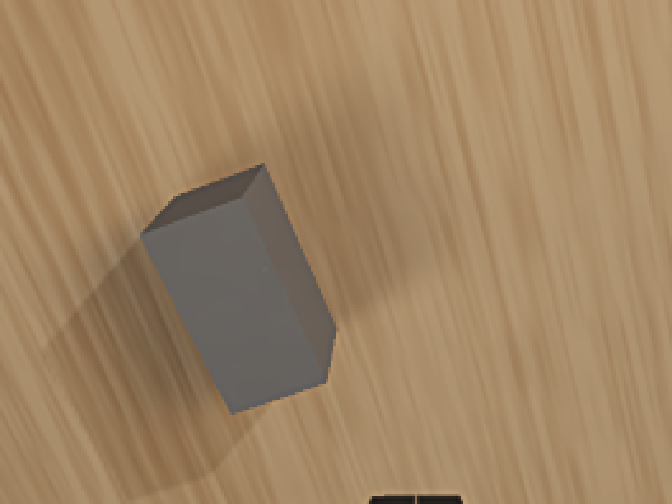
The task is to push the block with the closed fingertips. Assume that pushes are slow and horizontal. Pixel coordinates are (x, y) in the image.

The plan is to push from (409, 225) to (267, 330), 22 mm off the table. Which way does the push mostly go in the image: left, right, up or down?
left

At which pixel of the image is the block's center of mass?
(248, 286)

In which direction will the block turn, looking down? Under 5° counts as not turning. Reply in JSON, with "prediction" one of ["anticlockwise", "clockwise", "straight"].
{"prediction": "clockwise"}
